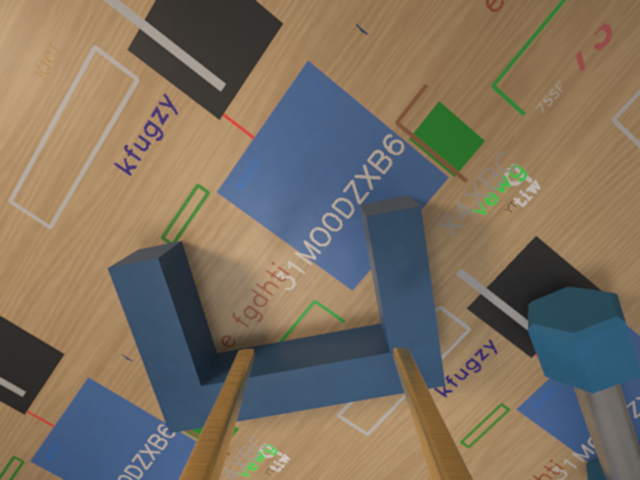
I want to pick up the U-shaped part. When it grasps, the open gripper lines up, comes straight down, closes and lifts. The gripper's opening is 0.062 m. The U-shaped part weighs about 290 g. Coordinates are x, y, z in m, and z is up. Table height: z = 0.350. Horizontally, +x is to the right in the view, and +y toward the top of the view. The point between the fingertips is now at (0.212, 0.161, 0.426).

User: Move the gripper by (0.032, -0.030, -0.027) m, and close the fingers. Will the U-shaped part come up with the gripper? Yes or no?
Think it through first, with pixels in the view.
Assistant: Open fingertips: (324, 374) and (440, 373)
Their height above the table: 0.048 m
Way in: clear.
Between the pads: nothing. They close 0.014 m short of it.
Answer: No

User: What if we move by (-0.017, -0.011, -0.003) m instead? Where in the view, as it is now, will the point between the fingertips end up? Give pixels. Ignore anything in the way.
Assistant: (286, 371)

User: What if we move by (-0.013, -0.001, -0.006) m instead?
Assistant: (295, 348)

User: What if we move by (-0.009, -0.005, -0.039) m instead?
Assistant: (307, 321)

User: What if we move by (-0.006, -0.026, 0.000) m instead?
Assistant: (311, 403)

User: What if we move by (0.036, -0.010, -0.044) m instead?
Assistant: (387, 326)

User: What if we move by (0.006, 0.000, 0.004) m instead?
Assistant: (337, 358)

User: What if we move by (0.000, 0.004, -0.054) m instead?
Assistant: (323, 295)
